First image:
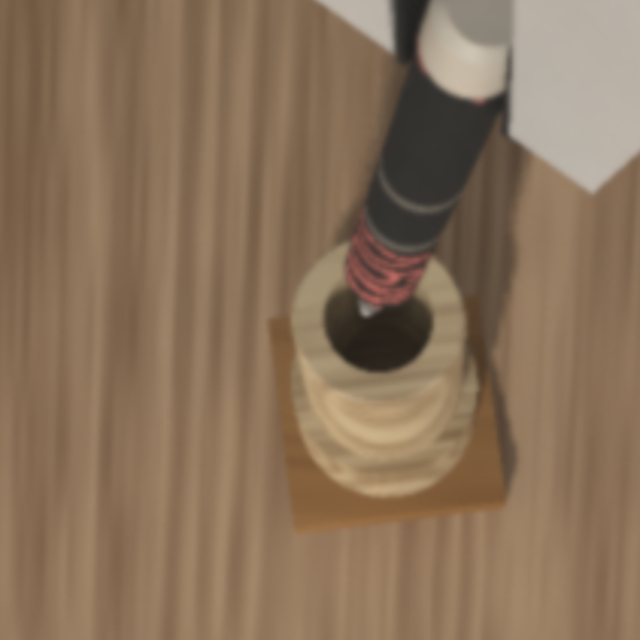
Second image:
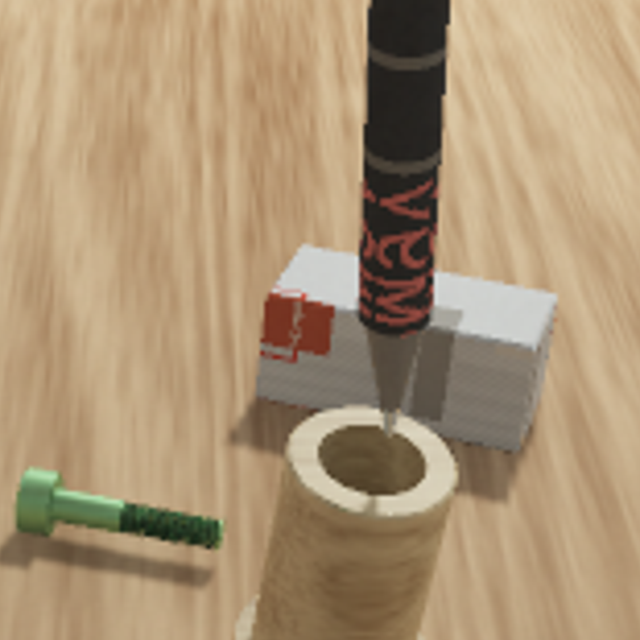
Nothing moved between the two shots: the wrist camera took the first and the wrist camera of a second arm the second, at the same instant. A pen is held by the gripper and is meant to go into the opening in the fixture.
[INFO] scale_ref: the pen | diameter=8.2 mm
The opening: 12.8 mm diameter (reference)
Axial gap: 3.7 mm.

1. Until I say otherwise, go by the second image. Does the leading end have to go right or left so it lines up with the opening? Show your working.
Leading end at (389, 434), opening at (372, 459)
Gap along the axis ≈ 3.7 mm
Pushed straight in, it lands at (383, 459)
Its miss has a component of 11.0 px right
Scale that way ≈ 8.67 px/mm
Offset = 11.0 / 8.67 = 1.3 mm
Answer: Left
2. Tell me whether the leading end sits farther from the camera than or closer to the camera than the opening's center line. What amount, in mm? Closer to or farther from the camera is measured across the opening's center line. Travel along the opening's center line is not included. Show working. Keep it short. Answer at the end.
The second image: leading end at (389, 434), opening at (372, 459)
The first image: leading end at (366, 311), opening at (378, 318)
Let g be the gap along the axis, d the offset away from the second image's camera, and s the offset to the right in the second image
s ≈ 1.3 mm
In the second image it looks 3.2 mm out along the axis: 0.78 g + 0.63 d = 3.2
In the first image it looks 0.9 mm out along the axis: 0.27 g - 0.92 d + 0.3 s = 0.9
Solving: g = 3.7 mm, d = 0.5 mm
Answer: Farther, 0.5 mm
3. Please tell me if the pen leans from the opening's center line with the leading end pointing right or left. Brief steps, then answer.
Leading end at (389, 434)
50 mm back along its center line: (406, 54)
If it were straight, that would be at (472, 60)
The difference has a component of 65.3 px left
At about 9.8 px/mm, that's 65.3 / 9.8 = 6.7 mm
Its rear end leans asin(6.7 / 50) = 8° that way, so its leading end points right
Answer: Right
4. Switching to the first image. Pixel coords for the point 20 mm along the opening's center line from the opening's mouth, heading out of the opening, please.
(374, 267)
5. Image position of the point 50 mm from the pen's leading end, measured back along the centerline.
(422, 169)
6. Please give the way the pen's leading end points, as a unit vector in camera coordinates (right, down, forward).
[-0.18, 0.07, 0.98]
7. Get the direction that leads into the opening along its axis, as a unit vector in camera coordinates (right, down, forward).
[-0.05, 0.09, 1.00]
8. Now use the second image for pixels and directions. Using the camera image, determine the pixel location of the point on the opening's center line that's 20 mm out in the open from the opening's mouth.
(402, 322)
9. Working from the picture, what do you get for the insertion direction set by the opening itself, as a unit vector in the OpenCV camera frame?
[-0.10, 0.78, 0.62]
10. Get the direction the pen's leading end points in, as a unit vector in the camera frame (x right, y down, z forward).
[0.04, 0.79, 0.61]
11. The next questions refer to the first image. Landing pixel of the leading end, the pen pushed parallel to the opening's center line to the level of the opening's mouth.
(367, 320)
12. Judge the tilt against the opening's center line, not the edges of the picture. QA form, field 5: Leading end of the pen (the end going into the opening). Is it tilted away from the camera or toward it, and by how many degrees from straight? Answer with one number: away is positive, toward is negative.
2°
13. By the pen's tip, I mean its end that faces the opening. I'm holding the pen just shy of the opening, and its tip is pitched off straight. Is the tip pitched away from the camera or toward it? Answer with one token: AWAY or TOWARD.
AWAY
